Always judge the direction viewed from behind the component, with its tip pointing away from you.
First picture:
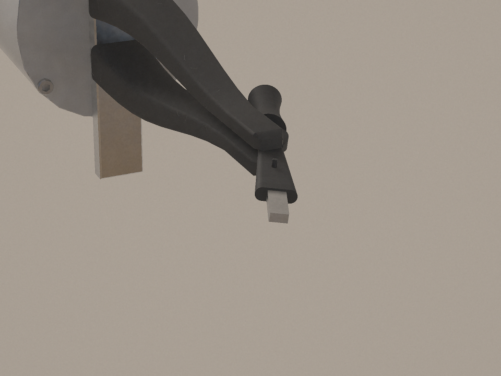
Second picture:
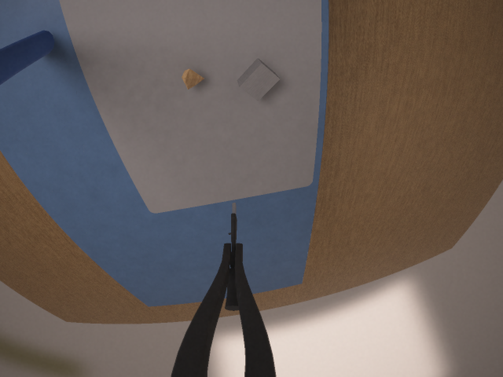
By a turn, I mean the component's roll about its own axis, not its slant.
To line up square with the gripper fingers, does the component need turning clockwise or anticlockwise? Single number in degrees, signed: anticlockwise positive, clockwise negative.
-5.8
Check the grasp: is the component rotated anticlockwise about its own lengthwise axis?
Yes
